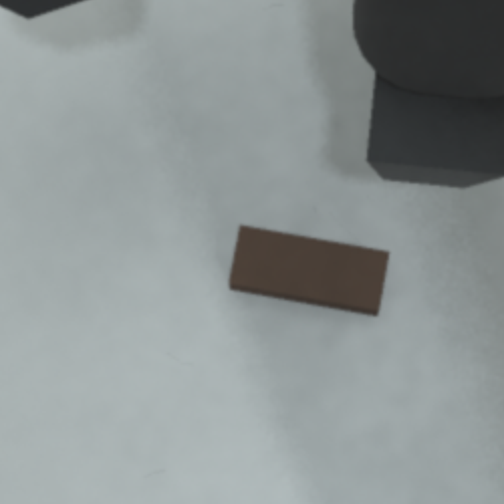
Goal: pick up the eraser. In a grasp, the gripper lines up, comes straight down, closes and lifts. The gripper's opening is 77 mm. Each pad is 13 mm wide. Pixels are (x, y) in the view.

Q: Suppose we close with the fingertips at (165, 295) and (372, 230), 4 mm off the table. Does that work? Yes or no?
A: Yes
